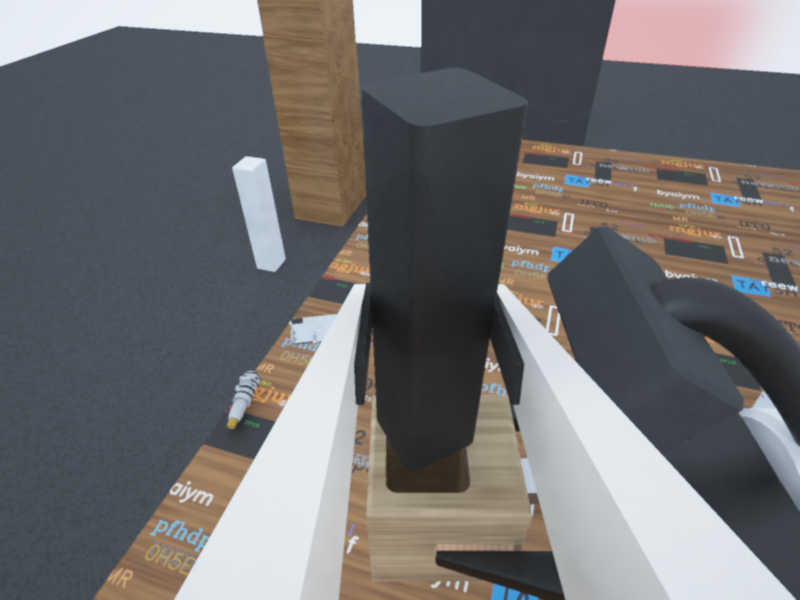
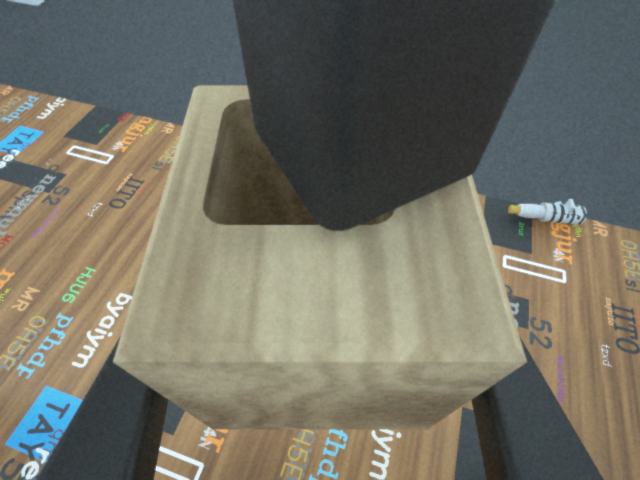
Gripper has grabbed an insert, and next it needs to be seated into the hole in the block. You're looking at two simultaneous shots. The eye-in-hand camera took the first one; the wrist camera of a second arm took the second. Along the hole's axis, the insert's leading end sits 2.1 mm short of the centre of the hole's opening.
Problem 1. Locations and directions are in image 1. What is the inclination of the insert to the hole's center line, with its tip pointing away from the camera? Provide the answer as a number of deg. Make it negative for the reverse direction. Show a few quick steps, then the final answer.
Tip at [424, 427]
50 mm back along its center line: [430, 319]
If it were straight, that would be at [430, 319]
The difference has a component of 0.0 px towards the camera
At about 2.47 px/mm, that's 0.0 / 2.47 = 0.0 mm
Its rear end leans asin(0.0 / 50) = 0° that way
So: 0
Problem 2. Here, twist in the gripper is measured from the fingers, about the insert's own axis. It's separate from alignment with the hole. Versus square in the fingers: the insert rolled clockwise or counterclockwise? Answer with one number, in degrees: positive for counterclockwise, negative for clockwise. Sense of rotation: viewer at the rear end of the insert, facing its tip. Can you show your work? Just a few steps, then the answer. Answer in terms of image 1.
Across its tip, its midline runs from [390, 443] to [456, 413]
Square in the fingers, that would run from [386, 427] to [462, 427]
So it's rolled about 28° counterclockwise
So: 28
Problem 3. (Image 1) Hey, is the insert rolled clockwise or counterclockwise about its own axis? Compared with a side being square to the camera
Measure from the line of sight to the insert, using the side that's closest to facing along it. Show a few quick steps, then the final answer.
Across its tip, its midline runs from [390, 443] to [456, 413]
Square to the camera, that would run from [386, 425] to [462, 430]
So it's rolled about 33° counterclockwise
So: Counterclockwise
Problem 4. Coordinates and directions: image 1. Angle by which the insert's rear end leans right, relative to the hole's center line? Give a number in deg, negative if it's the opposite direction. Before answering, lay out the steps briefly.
Tip at [424, 427]
50 mm back along its center line: [430, 319]
If it were straight, that would be at [430, 319]
The difference has a component of 0.0 px right
At about 3.64 px/mm, that's 0.0 / 3.64 = 0.0 mm
Its rear end leans asin(0.0 / 50) = 0° that way
So: 0
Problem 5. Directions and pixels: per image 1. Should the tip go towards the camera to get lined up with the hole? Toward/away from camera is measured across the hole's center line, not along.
Yes
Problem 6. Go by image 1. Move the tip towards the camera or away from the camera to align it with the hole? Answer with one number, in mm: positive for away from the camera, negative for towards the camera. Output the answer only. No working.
-9.0
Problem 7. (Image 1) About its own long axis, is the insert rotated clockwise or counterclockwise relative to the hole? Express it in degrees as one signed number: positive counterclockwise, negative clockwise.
28
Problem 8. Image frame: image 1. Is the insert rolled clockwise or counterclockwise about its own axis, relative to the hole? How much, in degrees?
28 degrees counterclockwise
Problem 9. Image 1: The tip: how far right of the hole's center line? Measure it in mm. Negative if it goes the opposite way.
-1.2
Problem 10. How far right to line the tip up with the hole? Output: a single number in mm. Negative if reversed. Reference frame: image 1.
1.2
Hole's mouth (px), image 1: [426, 454]
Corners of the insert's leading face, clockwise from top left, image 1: [373, 414], [437, 387], [477, 441], [409, 474]
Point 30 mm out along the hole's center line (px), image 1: [429, 396]
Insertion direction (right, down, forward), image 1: [0.00, 0.76, 0.65]
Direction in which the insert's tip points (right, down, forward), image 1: [0.00, 0.76, 0.65]
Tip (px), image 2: [361, 141]
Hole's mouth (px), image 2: [301, 154]
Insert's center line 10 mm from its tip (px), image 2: [368, 81]
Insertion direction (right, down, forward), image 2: [0.00, 0.56, 0.83]
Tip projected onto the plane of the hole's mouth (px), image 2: [360, 152]
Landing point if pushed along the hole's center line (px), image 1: [424, 431]
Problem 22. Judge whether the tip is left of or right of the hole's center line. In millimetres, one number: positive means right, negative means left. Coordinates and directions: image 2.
9.0
